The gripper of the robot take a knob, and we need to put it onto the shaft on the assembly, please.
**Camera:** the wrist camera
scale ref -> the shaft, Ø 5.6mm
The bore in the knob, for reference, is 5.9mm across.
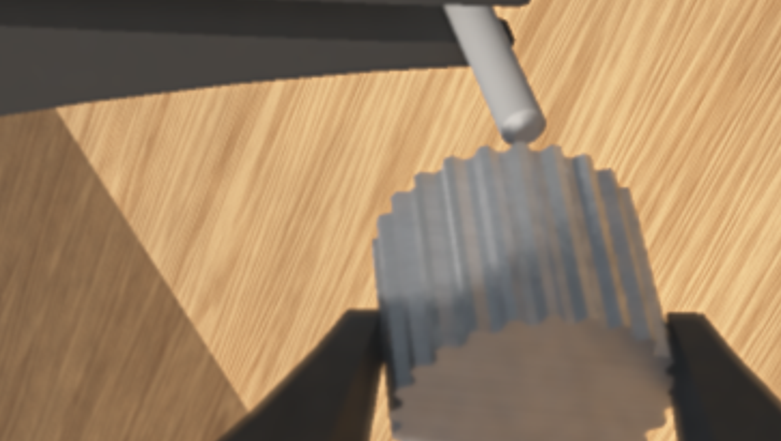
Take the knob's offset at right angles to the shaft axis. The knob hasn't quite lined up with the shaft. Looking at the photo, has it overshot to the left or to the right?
It has overshot to the left.
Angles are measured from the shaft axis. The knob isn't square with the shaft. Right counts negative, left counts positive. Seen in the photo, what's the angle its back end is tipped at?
9°
